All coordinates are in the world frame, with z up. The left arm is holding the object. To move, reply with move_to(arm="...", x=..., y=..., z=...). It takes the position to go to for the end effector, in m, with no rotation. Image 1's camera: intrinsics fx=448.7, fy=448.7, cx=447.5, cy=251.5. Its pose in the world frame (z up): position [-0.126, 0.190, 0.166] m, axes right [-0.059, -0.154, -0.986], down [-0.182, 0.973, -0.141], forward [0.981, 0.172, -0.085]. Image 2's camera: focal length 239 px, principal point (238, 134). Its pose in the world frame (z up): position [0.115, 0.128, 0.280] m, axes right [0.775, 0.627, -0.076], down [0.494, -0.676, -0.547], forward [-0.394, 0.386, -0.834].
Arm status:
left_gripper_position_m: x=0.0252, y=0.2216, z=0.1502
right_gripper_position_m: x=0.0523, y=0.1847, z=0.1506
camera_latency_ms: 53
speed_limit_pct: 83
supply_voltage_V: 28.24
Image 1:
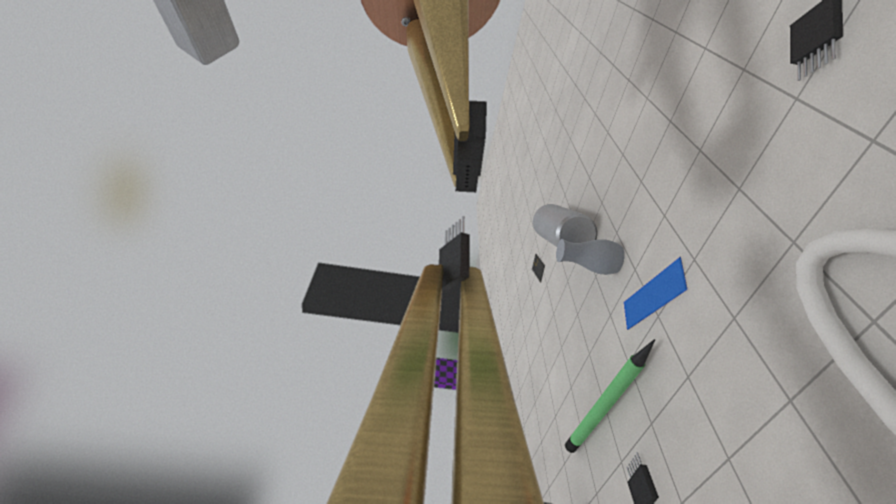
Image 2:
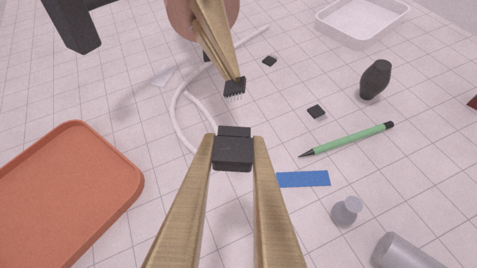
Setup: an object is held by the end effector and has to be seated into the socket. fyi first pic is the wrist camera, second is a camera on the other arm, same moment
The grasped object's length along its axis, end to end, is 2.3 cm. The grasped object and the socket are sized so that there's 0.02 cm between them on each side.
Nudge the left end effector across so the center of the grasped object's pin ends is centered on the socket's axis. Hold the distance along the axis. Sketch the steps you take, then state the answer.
Now at x=0.0252, y=0.2216, z=0.1502
Move by x=0.0016, y=0.0010, z=-0.0040
x: 0.0252 + 0.0016 = 0.0268
y: 0.2216 + 0.0010 = 0.2226
z: 0.1502 - 0.0040 = 0.1462
=> move_to(arm="left", x=0.0268, y=0.2226, z=0.1462)

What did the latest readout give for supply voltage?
28.24 V
